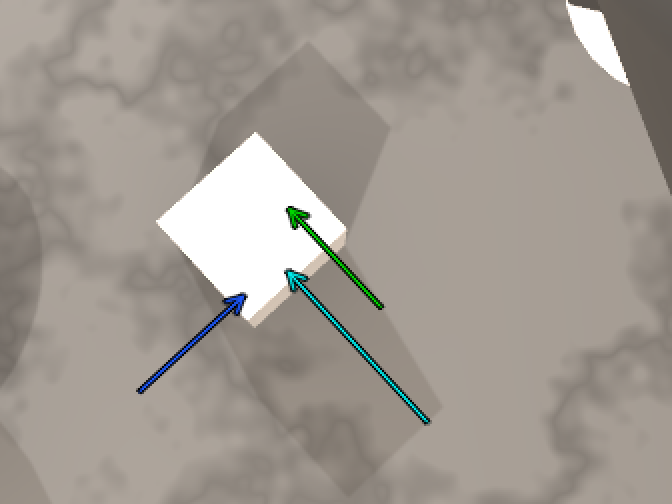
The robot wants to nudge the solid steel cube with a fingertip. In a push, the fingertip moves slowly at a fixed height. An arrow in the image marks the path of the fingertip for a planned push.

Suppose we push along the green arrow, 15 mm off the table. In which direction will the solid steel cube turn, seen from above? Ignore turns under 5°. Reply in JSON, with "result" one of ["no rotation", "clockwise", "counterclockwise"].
{"result": "counterclockwise"}
